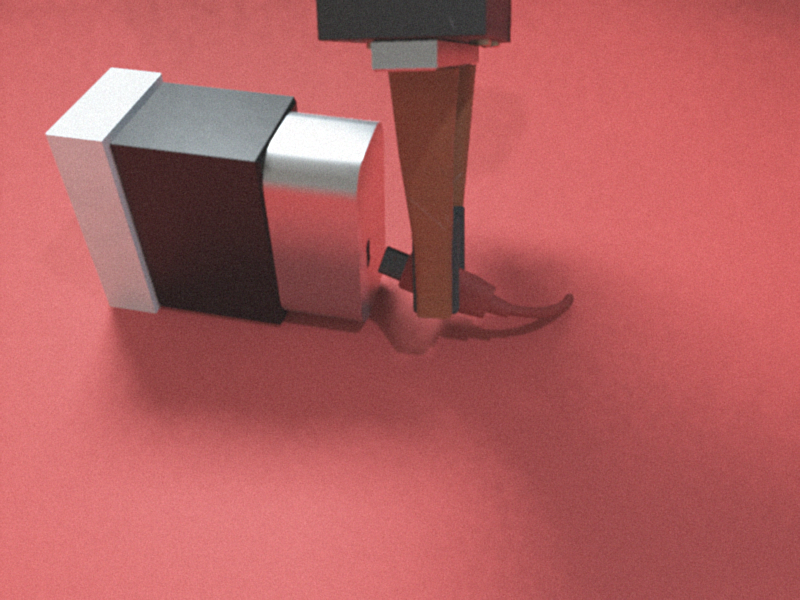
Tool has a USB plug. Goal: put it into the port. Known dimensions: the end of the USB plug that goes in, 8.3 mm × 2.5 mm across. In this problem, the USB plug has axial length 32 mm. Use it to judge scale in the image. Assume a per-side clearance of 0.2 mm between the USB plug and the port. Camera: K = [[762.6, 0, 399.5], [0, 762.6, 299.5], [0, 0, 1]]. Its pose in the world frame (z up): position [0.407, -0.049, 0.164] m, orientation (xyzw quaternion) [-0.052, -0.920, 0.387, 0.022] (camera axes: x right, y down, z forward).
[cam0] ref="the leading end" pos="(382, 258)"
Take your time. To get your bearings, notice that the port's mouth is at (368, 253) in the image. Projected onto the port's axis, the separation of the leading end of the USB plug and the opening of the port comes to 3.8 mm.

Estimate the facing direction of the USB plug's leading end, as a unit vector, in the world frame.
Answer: [0.88, -0.42, 0.23]
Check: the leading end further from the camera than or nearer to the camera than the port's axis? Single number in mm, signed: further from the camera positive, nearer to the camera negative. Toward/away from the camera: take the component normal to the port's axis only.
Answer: 2.4
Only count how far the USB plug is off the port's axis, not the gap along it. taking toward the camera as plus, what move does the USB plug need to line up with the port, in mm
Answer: +2.4 mm
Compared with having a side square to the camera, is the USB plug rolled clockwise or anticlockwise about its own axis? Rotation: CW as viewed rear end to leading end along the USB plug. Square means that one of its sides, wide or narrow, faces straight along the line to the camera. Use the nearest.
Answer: Anticlockwise
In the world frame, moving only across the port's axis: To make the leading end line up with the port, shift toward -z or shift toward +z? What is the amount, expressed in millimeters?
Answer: 2.3 mm +z
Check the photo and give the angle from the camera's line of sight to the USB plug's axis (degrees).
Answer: 84
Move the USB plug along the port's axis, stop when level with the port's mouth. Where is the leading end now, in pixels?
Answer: (369, 256)
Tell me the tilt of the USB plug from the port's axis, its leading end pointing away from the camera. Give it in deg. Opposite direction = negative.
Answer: -4
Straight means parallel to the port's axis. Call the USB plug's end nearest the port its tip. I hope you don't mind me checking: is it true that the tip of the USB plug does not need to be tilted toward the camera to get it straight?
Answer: Yes
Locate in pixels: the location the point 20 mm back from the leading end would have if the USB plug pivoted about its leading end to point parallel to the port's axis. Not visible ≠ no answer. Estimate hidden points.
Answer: (453, 268)
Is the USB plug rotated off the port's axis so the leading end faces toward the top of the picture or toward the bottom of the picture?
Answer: Up
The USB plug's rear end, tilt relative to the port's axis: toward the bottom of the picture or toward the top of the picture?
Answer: Down
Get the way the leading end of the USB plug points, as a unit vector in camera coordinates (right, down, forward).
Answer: [-0.92, -0.38, 0.07]
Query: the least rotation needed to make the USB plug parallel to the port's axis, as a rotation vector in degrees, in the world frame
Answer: [4, 12, 7]
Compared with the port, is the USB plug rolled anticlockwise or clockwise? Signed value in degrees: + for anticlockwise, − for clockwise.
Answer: -26
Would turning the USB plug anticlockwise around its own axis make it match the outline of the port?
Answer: Yes
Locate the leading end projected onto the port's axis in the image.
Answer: (381, 255)
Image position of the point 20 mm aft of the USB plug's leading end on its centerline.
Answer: (448, 286)
